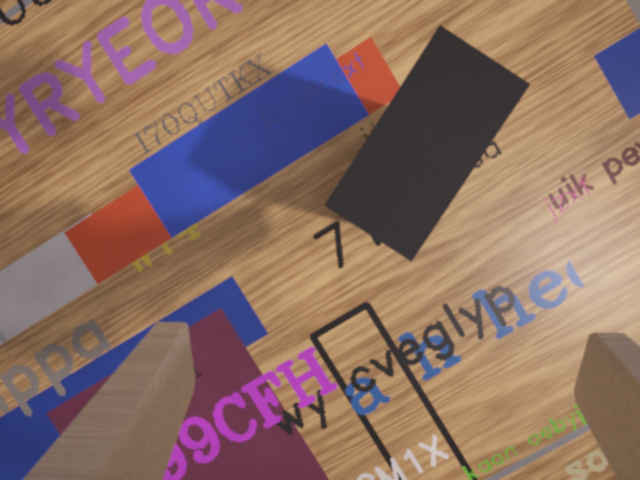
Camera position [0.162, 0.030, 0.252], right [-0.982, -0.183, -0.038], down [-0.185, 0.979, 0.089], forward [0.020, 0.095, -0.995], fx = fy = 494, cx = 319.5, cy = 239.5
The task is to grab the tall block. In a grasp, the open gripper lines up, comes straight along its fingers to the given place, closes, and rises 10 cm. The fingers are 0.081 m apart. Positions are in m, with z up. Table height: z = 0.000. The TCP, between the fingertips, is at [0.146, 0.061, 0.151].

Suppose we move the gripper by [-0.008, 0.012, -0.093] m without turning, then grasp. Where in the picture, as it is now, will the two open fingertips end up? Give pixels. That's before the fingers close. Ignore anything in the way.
[275, 311] and [479, 316]

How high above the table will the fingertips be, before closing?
0.058 m

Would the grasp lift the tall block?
No.
